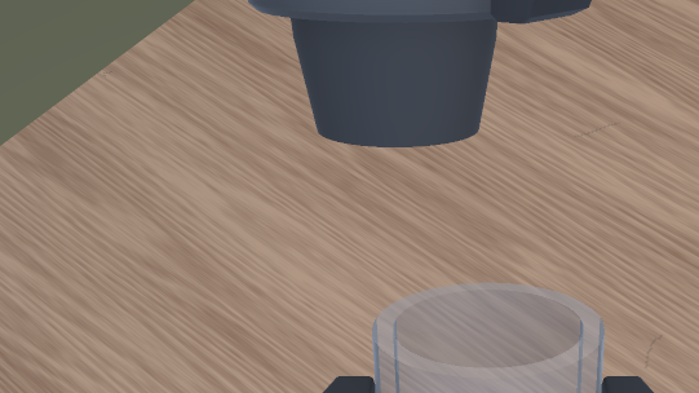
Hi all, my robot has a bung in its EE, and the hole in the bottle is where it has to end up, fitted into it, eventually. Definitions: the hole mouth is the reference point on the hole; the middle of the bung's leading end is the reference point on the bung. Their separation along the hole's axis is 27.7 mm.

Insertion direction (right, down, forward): [0.00, 0.90, 0.43]
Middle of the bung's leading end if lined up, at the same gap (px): (488, 140)
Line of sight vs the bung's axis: 78 deg
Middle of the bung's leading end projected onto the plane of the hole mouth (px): (406, 304)
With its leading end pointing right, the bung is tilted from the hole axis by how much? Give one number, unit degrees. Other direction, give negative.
-1
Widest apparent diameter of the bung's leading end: 161 px
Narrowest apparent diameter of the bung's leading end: 36 px
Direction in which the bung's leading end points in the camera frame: [-0.01, 0.90, 0.44]
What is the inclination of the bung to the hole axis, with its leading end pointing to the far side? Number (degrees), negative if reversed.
0
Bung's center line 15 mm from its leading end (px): (395, 18)
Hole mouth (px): (488, 325)
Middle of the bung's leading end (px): (398, 128)
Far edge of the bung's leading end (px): (401, 111)
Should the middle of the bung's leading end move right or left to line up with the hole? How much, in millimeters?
Right, 12.6 mm
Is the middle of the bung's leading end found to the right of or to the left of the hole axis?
Left
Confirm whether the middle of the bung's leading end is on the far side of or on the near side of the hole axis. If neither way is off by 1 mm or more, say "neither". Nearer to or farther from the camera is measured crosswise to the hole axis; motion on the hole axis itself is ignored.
Far side
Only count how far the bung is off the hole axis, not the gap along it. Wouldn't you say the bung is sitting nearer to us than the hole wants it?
No
